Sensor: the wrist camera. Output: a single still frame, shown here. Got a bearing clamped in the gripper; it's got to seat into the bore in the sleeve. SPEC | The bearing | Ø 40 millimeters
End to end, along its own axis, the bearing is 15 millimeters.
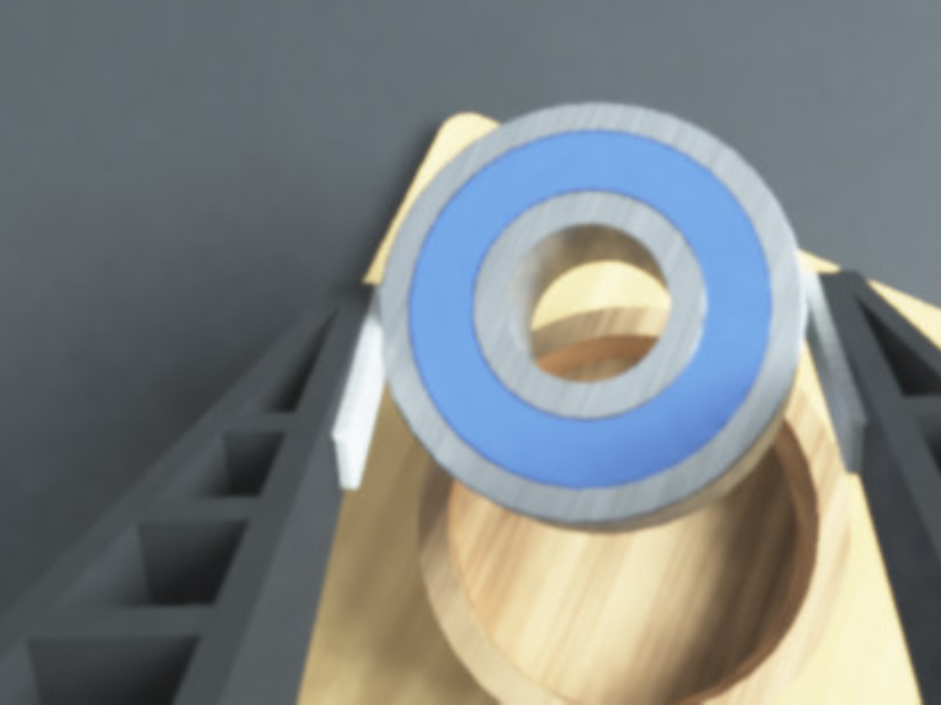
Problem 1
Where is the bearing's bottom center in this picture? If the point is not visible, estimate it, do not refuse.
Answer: x=604, y=334

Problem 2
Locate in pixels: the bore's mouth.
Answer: x=634, y=516

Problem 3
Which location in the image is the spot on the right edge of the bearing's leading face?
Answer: x=801, y=329

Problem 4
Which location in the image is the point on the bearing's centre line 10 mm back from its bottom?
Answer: x=593, y=312

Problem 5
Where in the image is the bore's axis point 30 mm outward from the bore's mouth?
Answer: x=653, y=487

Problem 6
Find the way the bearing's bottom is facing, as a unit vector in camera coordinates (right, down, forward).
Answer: [0.12, 0.32, 0.94]

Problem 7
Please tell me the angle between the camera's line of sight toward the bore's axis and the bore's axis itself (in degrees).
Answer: 6 degrees

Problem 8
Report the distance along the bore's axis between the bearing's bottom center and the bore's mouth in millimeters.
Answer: Unclear when looking along the axis: roughly 6 to 22 mm. A look from the side would help.

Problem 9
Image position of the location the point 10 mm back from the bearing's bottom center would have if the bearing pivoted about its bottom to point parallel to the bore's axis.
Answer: x=608, y=312

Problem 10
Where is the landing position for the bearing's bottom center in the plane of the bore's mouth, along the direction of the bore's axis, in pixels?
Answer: x=600, y=361

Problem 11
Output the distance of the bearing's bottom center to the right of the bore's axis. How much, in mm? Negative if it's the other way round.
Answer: -3.7

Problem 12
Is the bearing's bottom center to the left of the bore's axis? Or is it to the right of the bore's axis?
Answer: left

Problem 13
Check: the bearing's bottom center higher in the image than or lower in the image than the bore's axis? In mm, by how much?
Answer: higher, 17.0 mm

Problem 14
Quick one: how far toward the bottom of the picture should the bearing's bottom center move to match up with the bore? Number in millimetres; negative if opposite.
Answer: 17.0

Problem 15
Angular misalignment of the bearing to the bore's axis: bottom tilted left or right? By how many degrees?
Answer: right, 8 degrees

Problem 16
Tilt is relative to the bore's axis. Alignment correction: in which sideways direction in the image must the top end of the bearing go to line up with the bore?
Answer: Right
